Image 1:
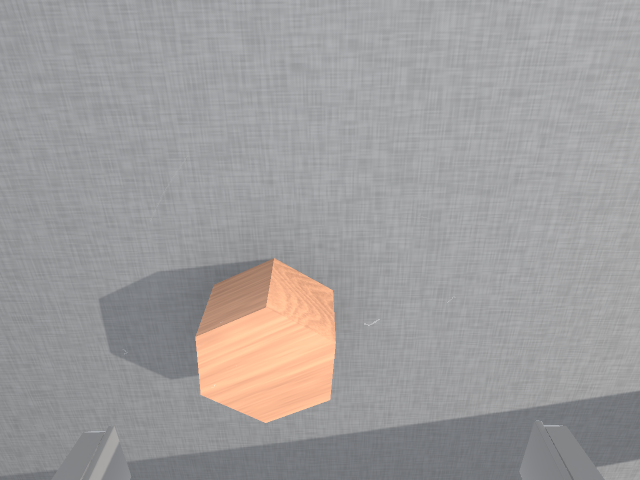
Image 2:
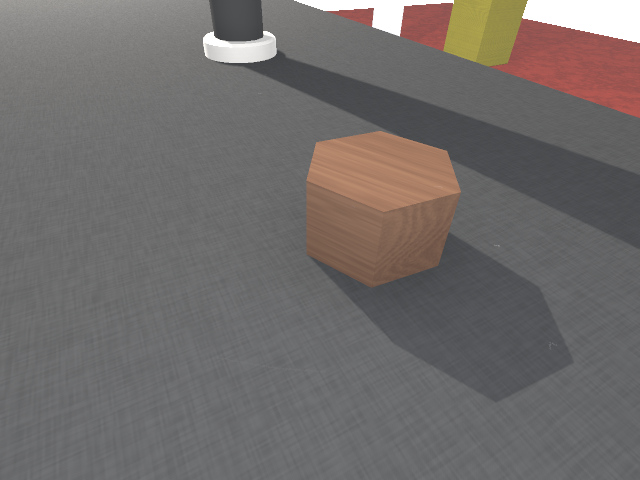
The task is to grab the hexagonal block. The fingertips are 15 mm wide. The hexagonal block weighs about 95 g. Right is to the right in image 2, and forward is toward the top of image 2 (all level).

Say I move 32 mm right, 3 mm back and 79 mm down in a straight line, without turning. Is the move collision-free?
Yes
